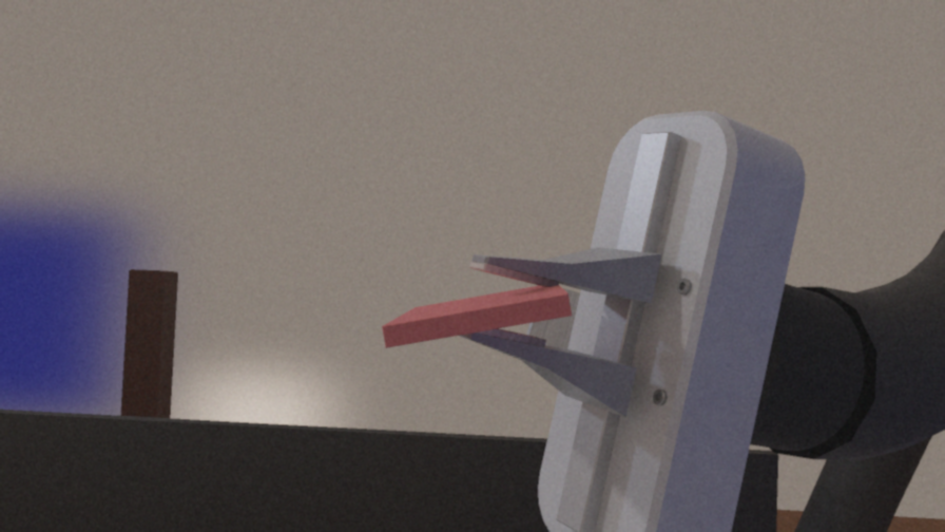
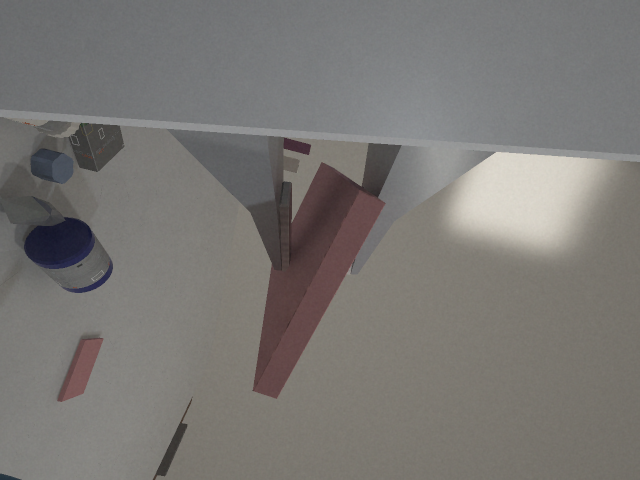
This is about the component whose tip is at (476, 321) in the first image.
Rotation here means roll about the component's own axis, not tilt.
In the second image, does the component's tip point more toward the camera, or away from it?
Away

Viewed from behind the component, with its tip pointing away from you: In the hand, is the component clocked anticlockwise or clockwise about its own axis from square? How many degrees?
23° clockwise
